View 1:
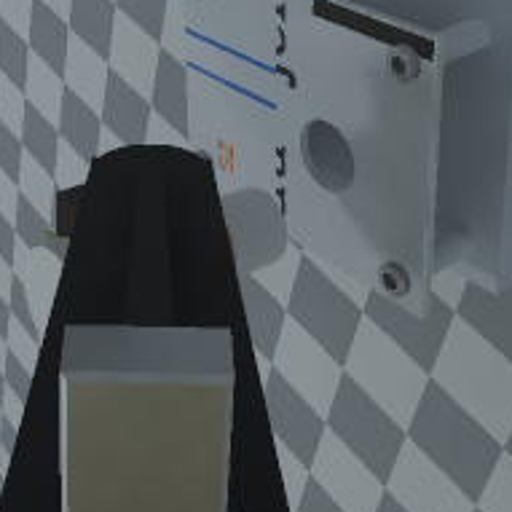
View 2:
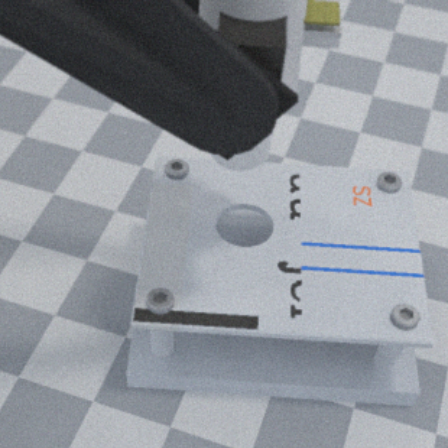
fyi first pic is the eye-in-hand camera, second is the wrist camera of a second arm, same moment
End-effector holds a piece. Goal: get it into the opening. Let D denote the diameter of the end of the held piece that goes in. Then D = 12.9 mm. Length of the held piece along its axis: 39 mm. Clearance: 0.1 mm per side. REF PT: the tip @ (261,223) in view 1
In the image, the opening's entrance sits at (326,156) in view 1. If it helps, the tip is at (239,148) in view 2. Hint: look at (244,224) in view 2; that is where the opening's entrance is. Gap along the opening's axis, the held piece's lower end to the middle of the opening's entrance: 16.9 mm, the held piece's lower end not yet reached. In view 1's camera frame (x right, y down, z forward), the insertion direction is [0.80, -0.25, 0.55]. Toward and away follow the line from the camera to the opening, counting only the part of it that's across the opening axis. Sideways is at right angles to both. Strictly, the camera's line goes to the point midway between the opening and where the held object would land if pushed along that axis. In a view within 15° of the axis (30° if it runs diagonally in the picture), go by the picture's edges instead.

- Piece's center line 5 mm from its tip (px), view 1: (238,232)
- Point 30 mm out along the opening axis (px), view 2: (256,112)
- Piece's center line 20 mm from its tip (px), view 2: (247,67)
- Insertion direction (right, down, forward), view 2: [-0.02, 0.55, 0.84]
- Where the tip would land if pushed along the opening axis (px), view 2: (234,207)
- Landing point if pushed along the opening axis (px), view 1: (336,188)

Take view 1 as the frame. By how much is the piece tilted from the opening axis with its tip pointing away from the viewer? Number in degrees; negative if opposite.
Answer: 2

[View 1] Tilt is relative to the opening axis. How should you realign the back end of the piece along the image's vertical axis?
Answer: Tilt it down

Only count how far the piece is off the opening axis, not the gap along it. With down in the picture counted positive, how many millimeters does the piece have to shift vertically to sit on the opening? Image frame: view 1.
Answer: -5.5 mm

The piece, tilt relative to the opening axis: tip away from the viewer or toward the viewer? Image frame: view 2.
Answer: Away
